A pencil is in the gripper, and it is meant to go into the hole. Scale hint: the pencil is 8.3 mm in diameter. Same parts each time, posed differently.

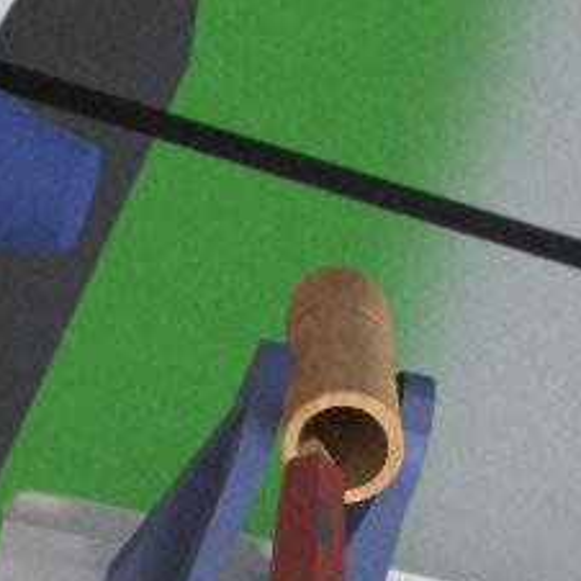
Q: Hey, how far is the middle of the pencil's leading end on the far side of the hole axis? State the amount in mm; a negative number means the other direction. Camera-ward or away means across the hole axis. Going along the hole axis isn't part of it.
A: -3.4
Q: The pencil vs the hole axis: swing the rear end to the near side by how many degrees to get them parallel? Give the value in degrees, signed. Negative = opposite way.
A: -7.5
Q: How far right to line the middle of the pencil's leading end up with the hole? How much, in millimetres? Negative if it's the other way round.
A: 3.8
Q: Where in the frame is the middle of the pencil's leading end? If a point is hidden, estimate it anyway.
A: [314, 437]

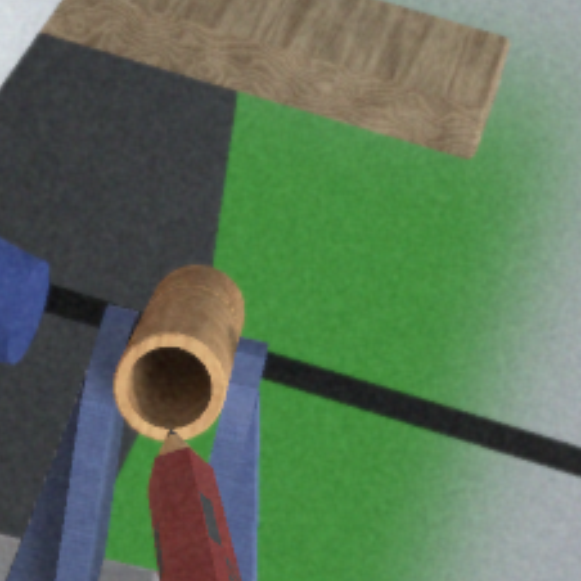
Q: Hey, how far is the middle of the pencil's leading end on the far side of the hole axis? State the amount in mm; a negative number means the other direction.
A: -2.4
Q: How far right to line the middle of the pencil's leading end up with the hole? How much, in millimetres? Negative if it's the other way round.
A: -2.3
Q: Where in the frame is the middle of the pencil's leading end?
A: [171, 432]

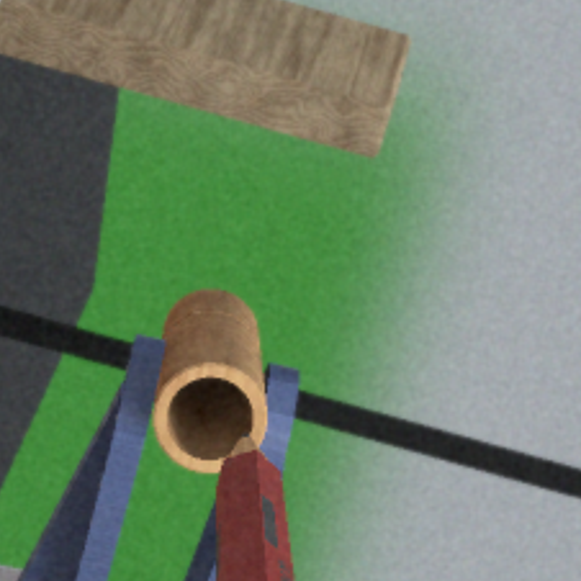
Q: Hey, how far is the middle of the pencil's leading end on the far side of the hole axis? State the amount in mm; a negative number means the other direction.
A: -4.2
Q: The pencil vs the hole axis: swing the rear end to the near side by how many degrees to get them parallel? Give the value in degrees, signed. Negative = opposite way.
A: 0.0
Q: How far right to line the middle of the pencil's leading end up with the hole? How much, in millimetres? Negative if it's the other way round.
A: -4.8
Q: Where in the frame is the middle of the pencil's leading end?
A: [245, 435]

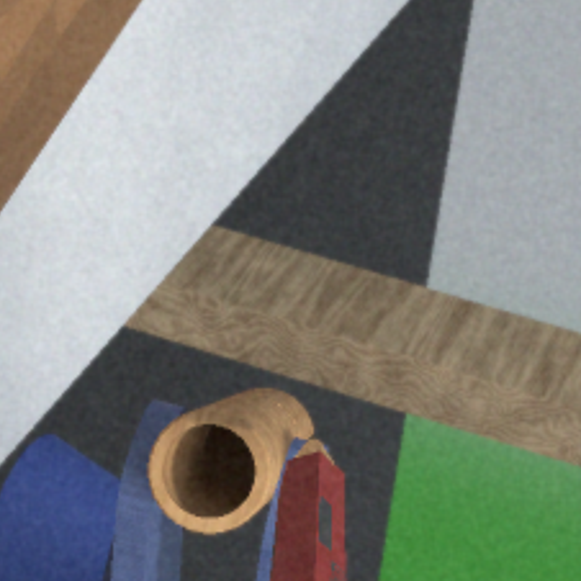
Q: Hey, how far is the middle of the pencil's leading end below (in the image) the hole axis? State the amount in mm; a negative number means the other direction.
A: -4.7
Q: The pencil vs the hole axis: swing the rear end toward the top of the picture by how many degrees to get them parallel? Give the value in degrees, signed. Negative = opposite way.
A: 11.5
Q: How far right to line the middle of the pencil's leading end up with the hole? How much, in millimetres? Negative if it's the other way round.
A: -14.3
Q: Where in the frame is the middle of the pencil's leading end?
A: [314, 437]

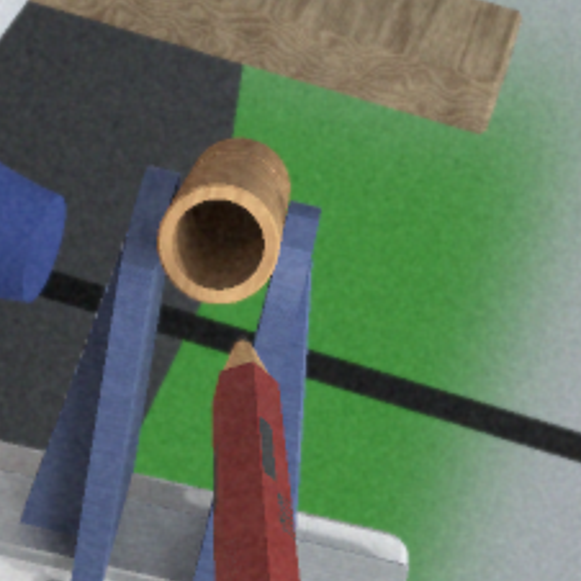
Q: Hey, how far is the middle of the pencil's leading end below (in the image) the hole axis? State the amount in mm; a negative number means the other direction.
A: 10.1
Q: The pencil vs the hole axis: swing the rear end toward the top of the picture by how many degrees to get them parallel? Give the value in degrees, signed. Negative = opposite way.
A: 6.8
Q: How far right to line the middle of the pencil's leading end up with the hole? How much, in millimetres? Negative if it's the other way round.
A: -3.8
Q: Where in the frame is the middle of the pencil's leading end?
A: [242, 336]
